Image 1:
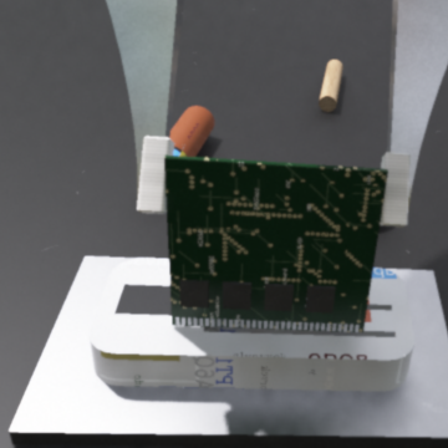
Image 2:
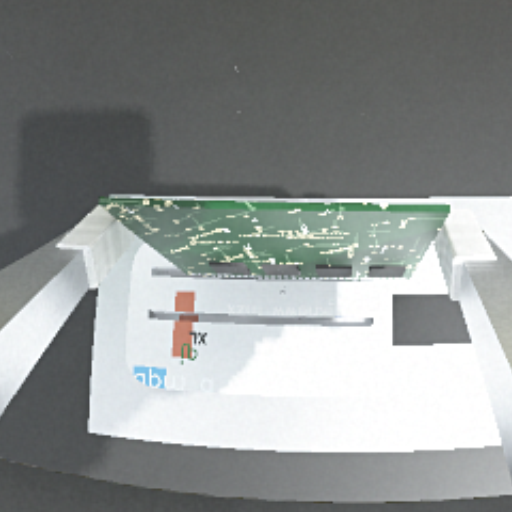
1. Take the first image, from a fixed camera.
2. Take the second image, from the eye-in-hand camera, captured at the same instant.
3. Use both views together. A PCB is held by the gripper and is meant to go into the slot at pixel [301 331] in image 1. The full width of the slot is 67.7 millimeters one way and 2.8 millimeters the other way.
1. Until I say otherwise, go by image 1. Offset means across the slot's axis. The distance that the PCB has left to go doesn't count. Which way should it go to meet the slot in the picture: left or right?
Right
